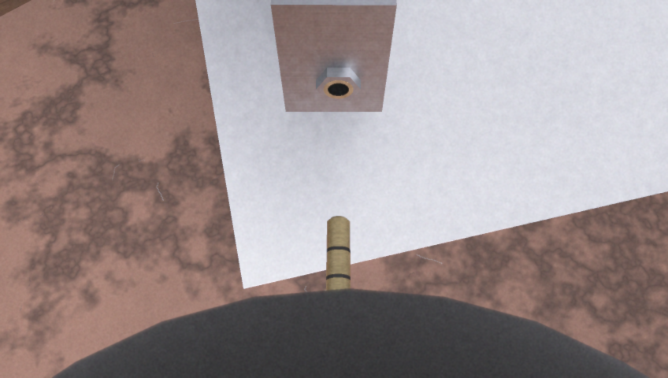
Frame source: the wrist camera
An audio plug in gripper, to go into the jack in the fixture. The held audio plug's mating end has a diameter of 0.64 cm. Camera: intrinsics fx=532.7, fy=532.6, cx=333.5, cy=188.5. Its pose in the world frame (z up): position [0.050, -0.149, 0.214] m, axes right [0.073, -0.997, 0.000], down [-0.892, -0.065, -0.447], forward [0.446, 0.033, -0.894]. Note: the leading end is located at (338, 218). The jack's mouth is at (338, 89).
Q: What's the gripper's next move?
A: It's lined up and straight, so push it straight in.
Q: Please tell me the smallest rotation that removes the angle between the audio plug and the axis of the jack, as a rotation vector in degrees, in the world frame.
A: [0, 0, 0]
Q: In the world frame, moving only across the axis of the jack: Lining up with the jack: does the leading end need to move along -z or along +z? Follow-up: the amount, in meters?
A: 0.000 m
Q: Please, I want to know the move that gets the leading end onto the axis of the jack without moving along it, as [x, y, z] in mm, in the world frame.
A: [0.0, 0.0, -0.1]
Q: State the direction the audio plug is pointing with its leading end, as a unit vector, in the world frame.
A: [1.00, 0.07, 0.00]
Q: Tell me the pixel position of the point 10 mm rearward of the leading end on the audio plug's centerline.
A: (338, 253)
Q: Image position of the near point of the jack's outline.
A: (338, 82)
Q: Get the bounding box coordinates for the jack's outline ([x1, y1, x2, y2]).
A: [327, 83, 349, 96]
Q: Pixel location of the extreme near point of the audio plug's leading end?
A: (338, 215)
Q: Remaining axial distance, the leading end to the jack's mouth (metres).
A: 0.044 m
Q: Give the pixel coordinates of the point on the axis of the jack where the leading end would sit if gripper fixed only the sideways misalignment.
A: (338, 219)
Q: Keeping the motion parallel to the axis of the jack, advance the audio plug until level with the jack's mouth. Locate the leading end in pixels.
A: (338, 89)
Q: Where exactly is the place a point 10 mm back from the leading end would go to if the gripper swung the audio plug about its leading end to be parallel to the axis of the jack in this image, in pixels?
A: (338, 253)
